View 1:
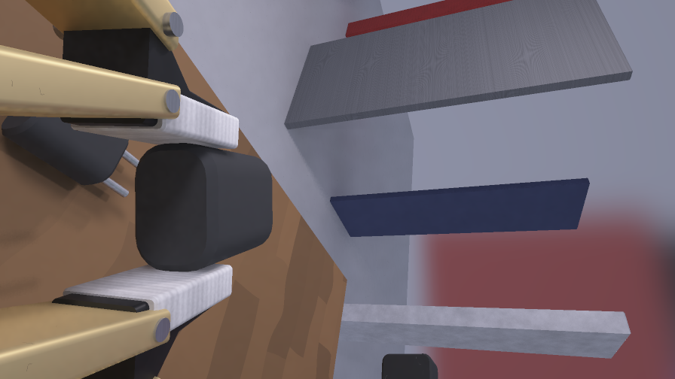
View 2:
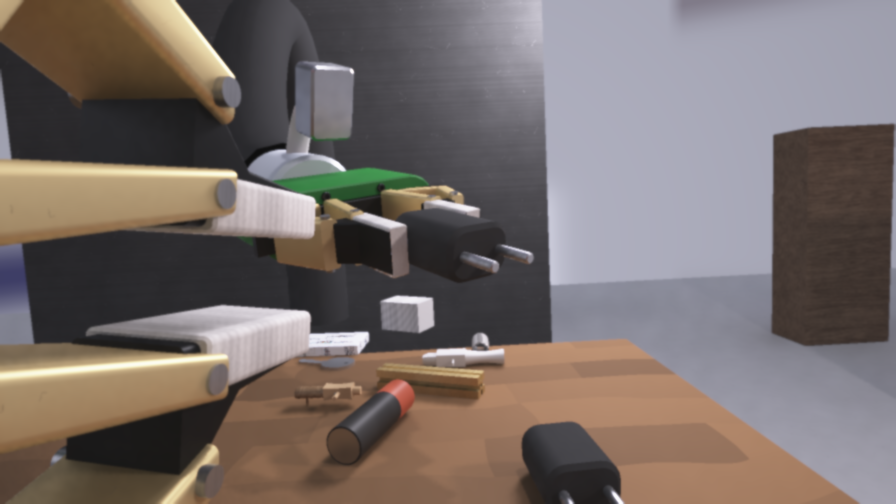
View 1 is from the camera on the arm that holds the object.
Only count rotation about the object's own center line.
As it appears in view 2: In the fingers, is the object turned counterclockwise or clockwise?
Clockwise

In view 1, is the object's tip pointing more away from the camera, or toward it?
Away
